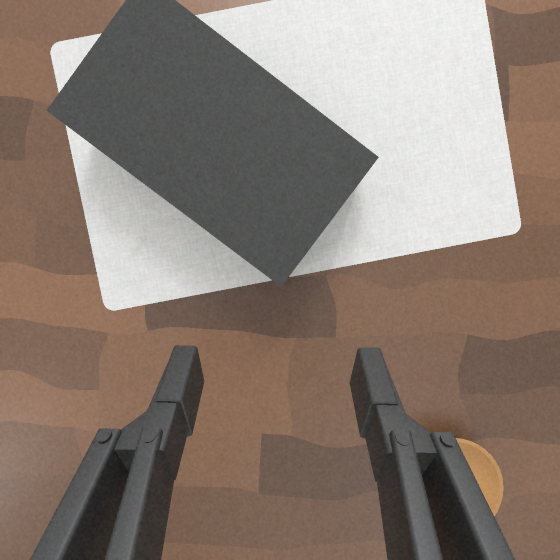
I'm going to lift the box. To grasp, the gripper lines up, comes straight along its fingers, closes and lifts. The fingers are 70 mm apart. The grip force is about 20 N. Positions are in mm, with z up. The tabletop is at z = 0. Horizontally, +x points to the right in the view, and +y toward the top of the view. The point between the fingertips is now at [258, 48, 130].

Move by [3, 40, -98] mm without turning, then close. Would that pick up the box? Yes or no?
No
